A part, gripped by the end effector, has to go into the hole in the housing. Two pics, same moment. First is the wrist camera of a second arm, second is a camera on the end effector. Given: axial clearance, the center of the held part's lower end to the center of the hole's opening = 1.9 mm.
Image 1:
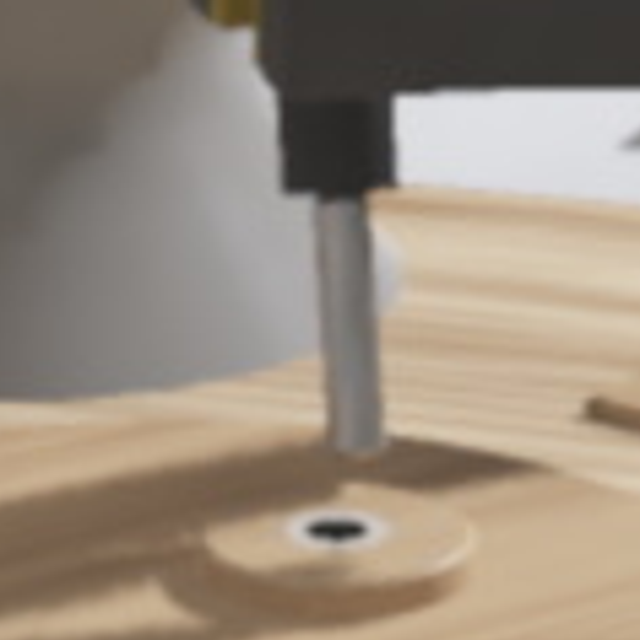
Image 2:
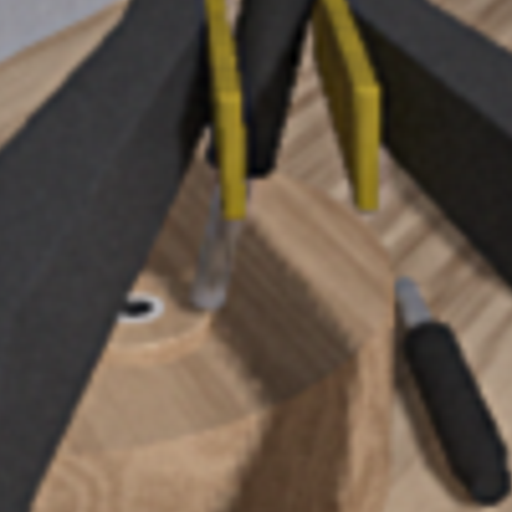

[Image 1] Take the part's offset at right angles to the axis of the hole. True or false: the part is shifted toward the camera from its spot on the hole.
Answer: False

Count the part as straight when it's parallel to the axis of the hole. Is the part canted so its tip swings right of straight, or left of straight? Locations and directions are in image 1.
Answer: Right

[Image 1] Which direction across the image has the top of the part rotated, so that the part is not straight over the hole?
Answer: Left

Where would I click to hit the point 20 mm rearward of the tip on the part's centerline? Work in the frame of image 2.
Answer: (243, 146)

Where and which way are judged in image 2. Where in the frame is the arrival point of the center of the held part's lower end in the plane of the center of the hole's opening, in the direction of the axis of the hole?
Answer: (205, 319)

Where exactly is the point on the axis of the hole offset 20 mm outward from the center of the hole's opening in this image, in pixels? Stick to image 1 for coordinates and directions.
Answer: (335, 242)

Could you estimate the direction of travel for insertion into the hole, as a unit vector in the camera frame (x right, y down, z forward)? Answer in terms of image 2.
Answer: [0.05, 0.94, 0.34]

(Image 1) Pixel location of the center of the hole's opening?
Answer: (336, 530)

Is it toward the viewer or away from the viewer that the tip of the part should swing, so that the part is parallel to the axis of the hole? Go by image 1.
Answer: away

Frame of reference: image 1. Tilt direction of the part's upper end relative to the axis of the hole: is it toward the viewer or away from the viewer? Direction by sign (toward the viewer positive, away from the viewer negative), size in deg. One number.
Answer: -14.3

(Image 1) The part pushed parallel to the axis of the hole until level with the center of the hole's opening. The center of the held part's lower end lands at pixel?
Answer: (357, 483)

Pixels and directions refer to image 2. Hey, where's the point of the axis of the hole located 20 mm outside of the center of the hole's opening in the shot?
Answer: (123, 151)

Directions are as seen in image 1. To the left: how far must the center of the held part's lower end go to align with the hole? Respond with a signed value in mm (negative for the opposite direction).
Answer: 1.4

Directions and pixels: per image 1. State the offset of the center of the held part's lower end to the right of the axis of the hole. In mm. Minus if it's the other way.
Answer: 1.4

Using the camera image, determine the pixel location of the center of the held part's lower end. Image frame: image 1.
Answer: (357, 456)

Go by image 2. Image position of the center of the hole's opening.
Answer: (135, 308)

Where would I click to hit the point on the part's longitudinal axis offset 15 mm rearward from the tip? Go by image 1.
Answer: (343, 236)

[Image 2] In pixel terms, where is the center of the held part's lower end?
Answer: (205, 304)
